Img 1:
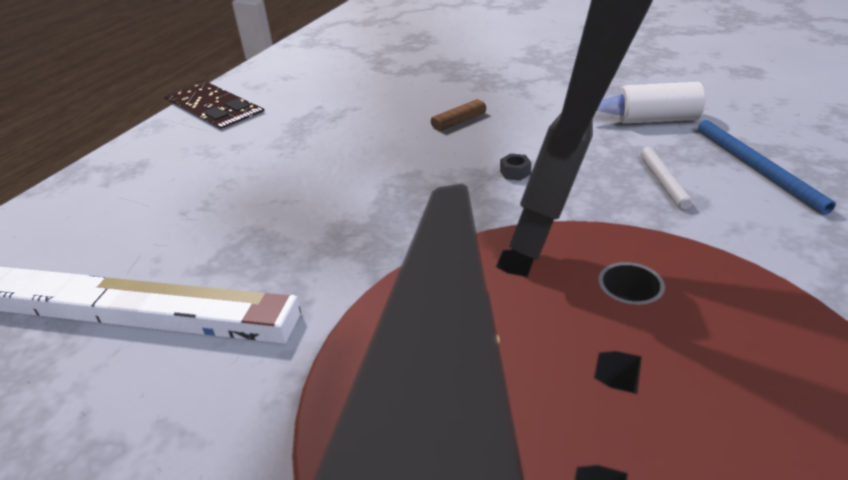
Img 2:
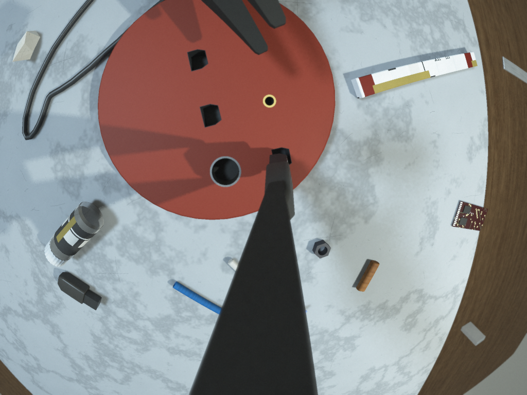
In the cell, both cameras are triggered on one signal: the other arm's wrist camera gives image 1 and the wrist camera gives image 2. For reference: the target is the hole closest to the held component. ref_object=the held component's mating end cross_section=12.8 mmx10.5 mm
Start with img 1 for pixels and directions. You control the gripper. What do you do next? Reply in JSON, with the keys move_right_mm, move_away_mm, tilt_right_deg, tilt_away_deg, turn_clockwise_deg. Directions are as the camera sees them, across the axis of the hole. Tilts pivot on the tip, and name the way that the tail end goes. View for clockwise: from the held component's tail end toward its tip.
{"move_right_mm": -3.1, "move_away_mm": -0.8, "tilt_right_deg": -17, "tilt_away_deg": -18, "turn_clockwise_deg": 0}
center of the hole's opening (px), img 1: [515, 261]
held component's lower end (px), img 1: [525, 248]
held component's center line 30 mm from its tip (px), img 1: [557, 166]
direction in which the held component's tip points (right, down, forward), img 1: [-0.28, 0.89, 0.37]
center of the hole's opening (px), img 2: [282, 157]
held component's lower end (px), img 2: [279, 162]
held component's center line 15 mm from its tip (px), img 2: [279, 175]
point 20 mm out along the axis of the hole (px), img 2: [288, 162]
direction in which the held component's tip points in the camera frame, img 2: [0.05, -0.63, 0.77]
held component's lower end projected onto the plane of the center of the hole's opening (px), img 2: [278, 160]
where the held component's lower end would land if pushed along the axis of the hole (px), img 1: [524, 260]

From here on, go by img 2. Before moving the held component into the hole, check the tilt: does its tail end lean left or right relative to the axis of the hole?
left
